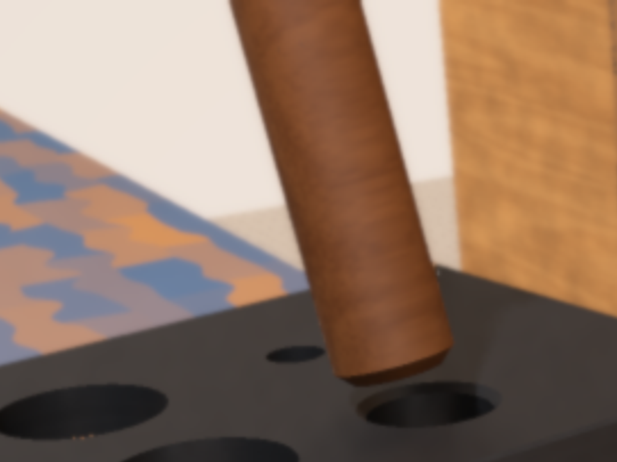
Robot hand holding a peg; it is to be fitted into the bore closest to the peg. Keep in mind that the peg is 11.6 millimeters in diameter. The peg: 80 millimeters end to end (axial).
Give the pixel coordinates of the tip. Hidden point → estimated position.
[398, 373]
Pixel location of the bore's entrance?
[429, 403]
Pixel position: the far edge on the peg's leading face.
[398, 366]
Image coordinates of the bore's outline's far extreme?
[426, 384]
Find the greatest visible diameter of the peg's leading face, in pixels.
92 px
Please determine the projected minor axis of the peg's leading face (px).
13 px
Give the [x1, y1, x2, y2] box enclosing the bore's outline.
[364, 384, 493, 424]
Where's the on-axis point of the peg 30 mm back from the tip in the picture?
[310, 56]
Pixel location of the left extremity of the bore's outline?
[364, 409]
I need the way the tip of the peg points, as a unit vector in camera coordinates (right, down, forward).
[0.24, 0.94, 0.23]
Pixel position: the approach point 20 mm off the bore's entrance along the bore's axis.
[409, 195]
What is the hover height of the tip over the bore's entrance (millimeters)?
3.2 mm
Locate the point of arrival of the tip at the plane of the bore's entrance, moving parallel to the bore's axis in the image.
[401, 406]
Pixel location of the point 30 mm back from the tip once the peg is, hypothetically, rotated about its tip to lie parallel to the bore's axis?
[366, 51]
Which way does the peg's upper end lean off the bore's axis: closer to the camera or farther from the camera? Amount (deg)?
Farther, 9 deg
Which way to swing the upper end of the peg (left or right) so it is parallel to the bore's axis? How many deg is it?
Right, 10 deg
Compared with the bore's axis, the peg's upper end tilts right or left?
Left
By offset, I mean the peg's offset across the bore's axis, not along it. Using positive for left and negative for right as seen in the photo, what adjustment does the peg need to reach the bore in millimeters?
-2.6 mm
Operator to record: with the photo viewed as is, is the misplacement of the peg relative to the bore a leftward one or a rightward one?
Leftward
